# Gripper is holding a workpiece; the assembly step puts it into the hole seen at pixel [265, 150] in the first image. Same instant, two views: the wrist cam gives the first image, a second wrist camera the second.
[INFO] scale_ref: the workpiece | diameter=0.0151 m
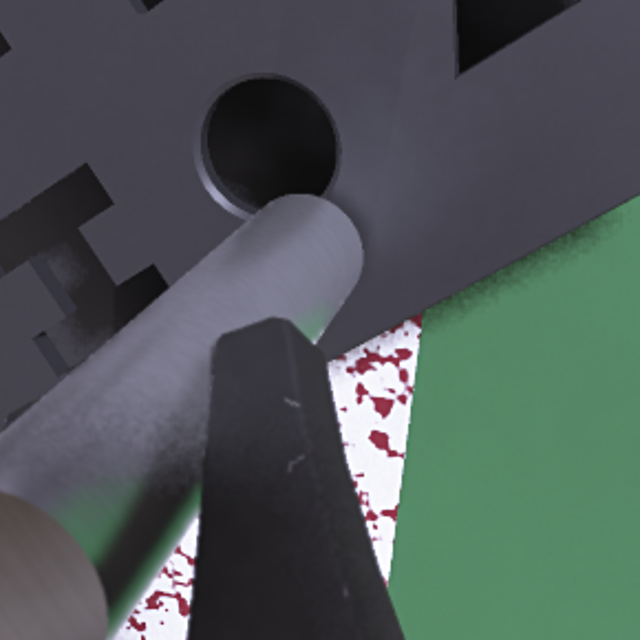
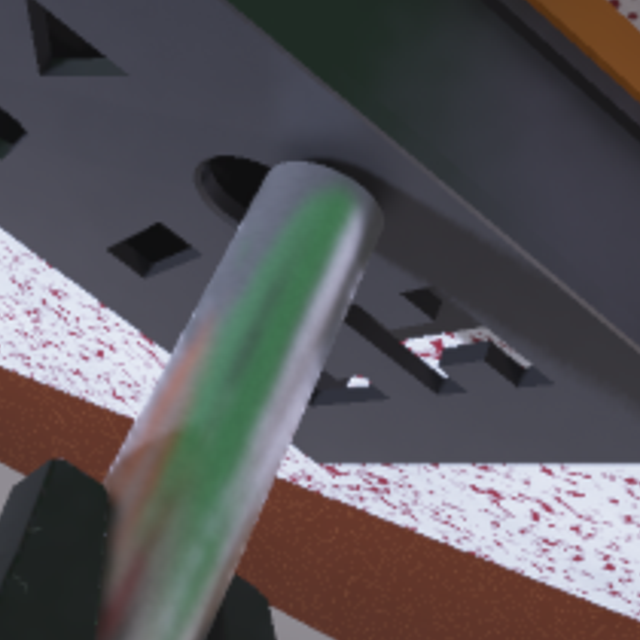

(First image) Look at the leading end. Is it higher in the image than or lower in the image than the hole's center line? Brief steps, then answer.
Leading end at (303, 252), hole at (265, 150)
Gap along the axis ≈ 2.2 mm
Pushed straight in, it lands at (308, 247)
Its miss has a component of 94.8 px down in the image
Scale that way ≈ 7.72 px/mm
Offset = 94.8 / 7.72 = 12.3 mm
So: Lower

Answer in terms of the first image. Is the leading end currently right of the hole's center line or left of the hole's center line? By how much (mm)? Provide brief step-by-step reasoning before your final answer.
Leading end at (303, 252), hole at (265, 150)
Gap along the axis ≈ 2.2 mm
Pushed straight in, it lands at (308, 247)
Its miss has a component of 41.8 px right
Scale that way ≈ 7.7 px/mm
Offset = 41.8 / 7.7 = 5.4 mm
So: Right, 5.4 mm
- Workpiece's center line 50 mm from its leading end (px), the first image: (138, 437)
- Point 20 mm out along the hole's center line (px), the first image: (210, 189)
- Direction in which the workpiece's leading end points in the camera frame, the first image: [0.25, -0.23, 0.94]
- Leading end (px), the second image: (323, 202)
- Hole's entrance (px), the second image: (258, 203)
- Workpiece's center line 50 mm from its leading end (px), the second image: (125, 614)
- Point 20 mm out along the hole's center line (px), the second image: (192, 328)
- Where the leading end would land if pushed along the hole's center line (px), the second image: (330, 189)

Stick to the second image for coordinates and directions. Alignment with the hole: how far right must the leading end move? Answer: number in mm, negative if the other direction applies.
-7.3
